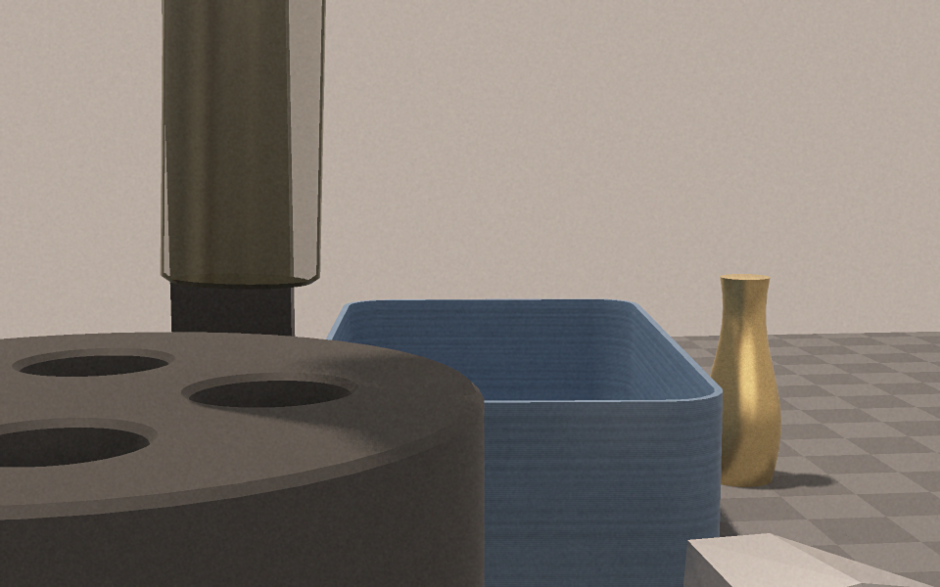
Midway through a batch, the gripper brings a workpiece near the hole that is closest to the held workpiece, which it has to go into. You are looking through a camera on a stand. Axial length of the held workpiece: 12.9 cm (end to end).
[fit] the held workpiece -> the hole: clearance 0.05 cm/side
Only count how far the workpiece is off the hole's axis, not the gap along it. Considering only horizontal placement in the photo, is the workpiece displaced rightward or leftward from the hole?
It's displaced leftward.
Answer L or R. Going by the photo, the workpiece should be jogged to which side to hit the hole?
R
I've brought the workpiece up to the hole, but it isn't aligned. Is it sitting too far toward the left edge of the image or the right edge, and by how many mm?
The left edge, 5 mm
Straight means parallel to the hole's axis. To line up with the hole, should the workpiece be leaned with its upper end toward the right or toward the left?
Its upper end should be leaned toward the left.
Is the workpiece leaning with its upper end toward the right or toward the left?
Its upper end is leaning toward the right.
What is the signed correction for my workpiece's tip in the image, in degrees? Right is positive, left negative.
2.2°
